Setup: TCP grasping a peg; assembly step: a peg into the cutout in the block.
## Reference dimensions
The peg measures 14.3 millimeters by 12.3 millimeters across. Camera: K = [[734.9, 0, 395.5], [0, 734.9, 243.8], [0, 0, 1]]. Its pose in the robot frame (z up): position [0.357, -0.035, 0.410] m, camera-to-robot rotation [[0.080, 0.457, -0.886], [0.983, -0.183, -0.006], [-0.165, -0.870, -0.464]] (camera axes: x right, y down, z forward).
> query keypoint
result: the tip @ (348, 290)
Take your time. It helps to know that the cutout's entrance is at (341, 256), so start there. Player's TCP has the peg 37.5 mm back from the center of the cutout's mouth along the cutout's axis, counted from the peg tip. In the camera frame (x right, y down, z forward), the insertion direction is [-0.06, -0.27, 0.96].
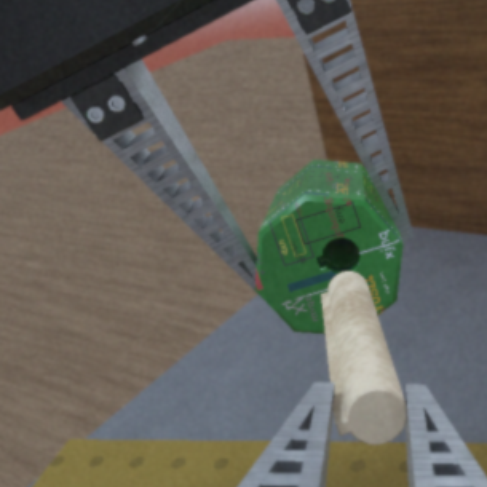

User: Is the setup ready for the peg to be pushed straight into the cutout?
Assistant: No. Swing the peg's rear end 3.7° left and 2.2° to the far side, pivoting on its tip. Shift the peg 2 mm left. Then slide it straight in.

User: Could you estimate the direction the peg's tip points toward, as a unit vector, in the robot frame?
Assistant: [-0.97, -0.09, -0.22]

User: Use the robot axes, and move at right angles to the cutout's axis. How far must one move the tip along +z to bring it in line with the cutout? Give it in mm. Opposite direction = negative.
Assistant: 0

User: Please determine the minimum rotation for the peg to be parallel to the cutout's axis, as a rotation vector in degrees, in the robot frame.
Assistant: [1, 1, -4]

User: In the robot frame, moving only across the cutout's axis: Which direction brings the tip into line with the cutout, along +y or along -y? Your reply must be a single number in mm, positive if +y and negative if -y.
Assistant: -2

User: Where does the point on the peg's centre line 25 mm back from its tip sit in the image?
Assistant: (354, 317)

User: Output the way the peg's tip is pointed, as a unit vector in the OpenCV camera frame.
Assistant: [-0.13, -0.23, 0.96]

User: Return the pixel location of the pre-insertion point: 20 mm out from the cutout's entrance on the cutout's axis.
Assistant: (341, 273)

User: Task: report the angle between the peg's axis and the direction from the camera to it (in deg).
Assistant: 17.5°

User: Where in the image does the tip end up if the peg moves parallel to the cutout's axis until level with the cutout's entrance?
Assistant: (347, 255)

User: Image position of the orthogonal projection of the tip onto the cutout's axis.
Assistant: (340, 291)

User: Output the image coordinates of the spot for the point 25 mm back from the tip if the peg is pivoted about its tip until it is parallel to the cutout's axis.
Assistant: (348, 320)
